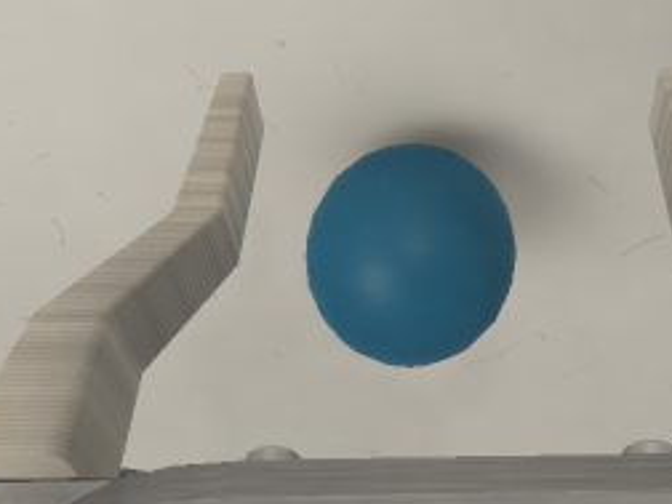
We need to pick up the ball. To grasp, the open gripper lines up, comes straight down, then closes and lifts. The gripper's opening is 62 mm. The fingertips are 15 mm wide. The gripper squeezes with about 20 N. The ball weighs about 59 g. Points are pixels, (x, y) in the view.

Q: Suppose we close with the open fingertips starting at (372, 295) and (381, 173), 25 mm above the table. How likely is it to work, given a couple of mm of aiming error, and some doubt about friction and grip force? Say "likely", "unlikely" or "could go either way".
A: likely
